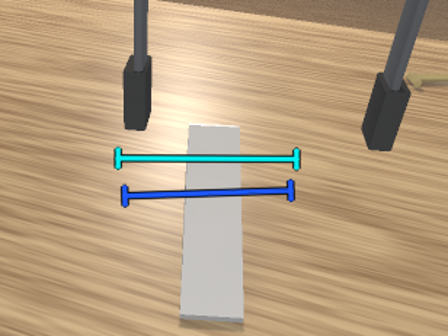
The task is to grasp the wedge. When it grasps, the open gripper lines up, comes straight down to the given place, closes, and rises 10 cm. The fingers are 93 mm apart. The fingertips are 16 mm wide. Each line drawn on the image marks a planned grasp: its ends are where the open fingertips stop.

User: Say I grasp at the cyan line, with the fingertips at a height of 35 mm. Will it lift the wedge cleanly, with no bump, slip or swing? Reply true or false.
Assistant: false
